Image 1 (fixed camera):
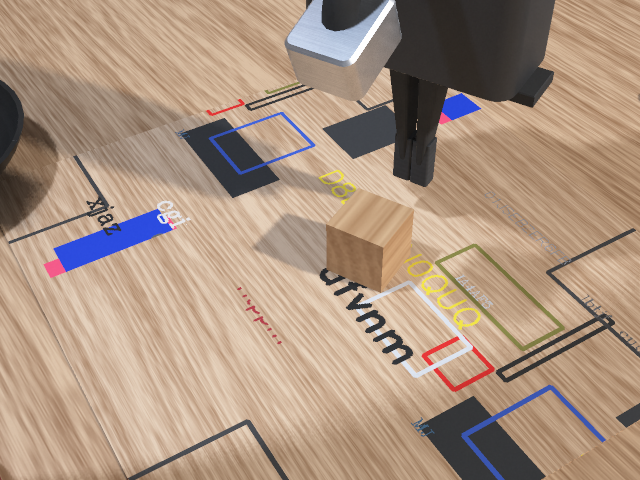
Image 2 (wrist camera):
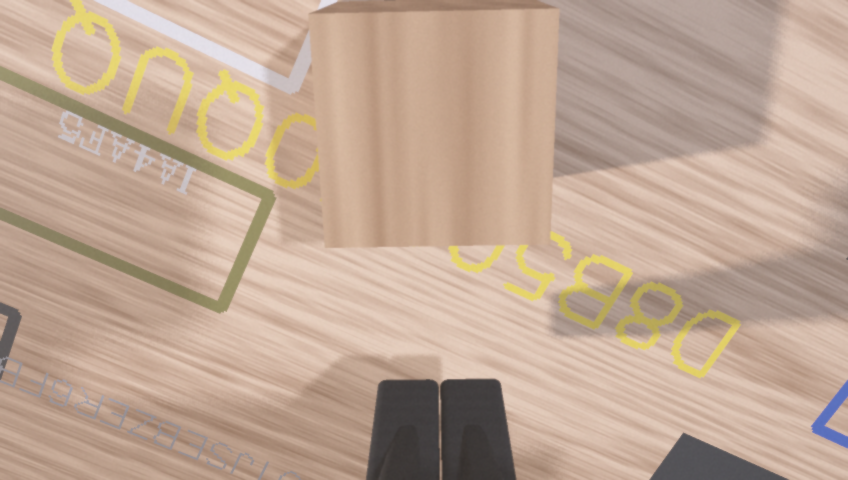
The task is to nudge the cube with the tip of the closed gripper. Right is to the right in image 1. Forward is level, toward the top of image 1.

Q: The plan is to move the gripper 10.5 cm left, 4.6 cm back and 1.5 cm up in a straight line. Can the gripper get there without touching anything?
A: No
